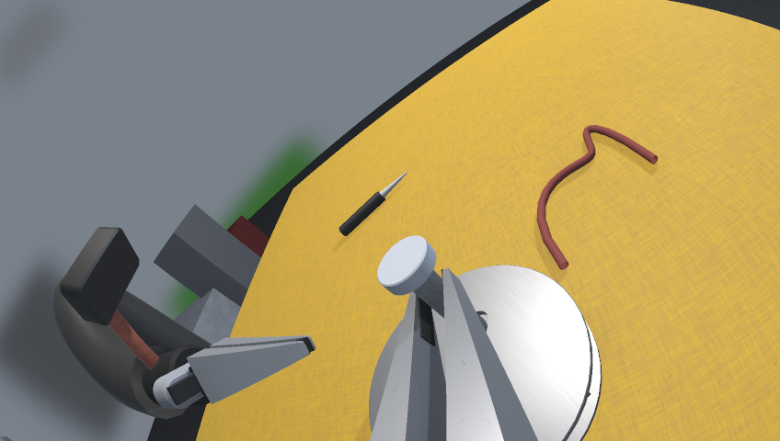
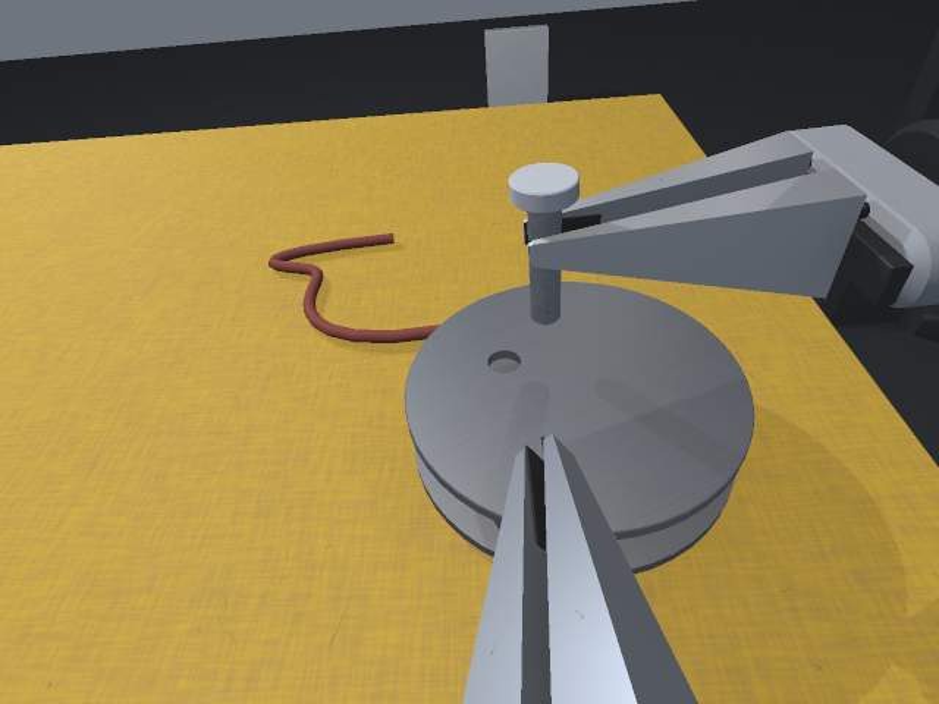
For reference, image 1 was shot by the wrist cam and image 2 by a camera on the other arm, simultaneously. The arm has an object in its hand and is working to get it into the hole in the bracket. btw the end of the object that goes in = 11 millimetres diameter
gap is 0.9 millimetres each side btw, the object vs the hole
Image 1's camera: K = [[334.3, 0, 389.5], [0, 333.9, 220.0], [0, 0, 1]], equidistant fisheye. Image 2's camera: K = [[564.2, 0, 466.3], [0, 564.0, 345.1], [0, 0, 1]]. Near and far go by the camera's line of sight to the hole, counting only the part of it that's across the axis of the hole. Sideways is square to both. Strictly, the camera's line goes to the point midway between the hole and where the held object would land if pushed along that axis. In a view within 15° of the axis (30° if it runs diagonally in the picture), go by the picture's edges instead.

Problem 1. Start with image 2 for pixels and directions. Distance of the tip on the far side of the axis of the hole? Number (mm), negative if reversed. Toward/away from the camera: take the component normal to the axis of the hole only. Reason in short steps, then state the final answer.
Image 2: tip at (545, 317), hole at (504, 361)
Image 1: tip at (478, 330), hole at (477, 321)
Let g be the gap along the axis, d the offset away from image 2's camera, and s the offset to the right in image 2
s ≈ 15.8 mm
In image 2 it looks 15.6 mm out along the axis: 0.72 g + 0.69 d - 0.03 s = 15.6
In image 1 it looks -3.1 mm out along the axis: 0.64 g - 0.42 d - 0.64 s = -3.1
Solving: g = 15.6 mm, d = 7.0 mm
Answer: 7.0

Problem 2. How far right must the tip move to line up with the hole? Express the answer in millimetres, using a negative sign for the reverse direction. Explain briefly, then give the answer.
Tip at (545, 317), hole at (504, 361)
Gap along the axis ≈ 15.5 mm
Pushed straight in, it lands at (544, 348)
Its miss has a component of 40.8 px right
Scale that way ≈ 2.59 px/mm
Offset = 40.8 / 2.59 = 15.8 mm
Answer: -15.8

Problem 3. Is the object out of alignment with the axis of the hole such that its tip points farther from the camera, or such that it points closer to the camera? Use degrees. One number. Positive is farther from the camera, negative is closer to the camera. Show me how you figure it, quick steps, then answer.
If it were straight, the object would be seen about 51° from end-on
It's seen about 51° from end-on
Its back end leans 51 - 51 = 0°
Answer: 0

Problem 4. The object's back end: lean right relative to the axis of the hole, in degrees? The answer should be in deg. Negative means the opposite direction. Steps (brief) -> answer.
Tip at (545, 317)
50 mm back along its center line: (544, 195)
If it were straight, that would be at (547, 195)
The difference has a component of 3.7 px left
At about 3.21 px/mm, that's 3.7 / 3.21 = 1.2 mm
Its back end leans asin(1.2 / 50) = 1° that way, so its tip points right
Answer: -1

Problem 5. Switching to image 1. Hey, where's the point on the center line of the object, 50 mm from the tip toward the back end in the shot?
(410, 269)

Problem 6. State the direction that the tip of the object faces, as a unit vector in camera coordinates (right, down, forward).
[0.64, 0.64, 0.44]

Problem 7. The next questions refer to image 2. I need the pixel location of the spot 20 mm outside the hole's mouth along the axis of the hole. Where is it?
(502, 321)

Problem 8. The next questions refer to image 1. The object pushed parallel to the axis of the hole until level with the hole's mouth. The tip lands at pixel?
(493, 343)

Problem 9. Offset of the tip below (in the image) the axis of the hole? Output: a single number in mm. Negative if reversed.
3.0

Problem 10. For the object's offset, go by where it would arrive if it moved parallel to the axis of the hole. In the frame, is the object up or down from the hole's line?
It's down from the line in the frame.
